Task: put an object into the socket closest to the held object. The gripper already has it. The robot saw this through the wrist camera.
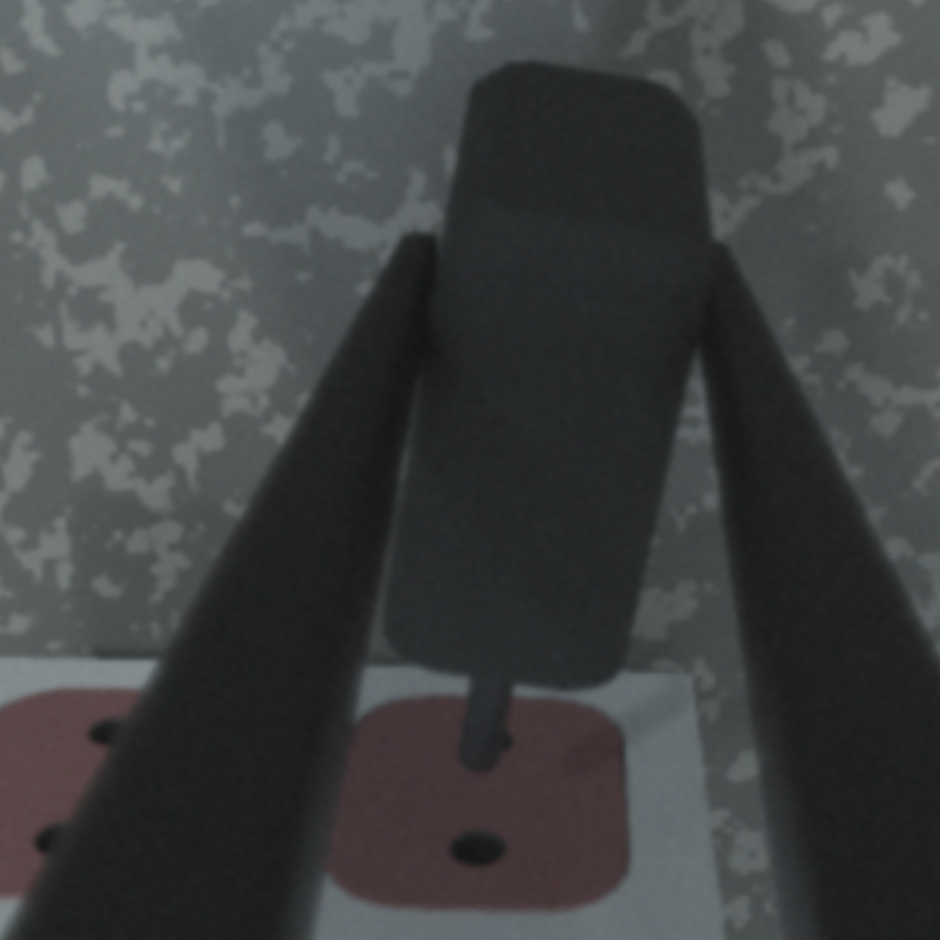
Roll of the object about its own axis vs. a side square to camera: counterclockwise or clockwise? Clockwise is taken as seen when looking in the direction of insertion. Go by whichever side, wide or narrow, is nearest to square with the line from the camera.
counterclockwise

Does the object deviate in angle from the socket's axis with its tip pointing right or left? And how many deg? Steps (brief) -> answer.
Tip at (484, 691)
50 mm back along its center line: (563, 275)
If it were straight, that would be at (490, 227)
The difference has a component of 71.1 px right
At about 10.45 px/mm, that's 71.1 / 10.45 = 6.8 mm
Its tail end leans asin(6.8 / 50) = 8° that way, so its tip points left
So: 8 deg left

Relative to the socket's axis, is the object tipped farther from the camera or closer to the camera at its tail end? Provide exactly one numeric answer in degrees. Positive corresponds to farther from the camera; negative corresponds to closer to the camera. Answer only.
-12
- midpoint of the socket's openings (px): (482, 791)
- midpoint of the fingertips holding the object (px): (563, 257)
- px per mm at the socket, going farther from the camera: 5.7
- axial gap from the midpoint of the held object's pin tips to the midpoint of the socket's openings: 11.5 mm
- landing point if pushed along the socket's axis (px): (482, 791)
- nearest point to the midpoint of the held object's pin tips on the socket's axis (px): (484, 691)
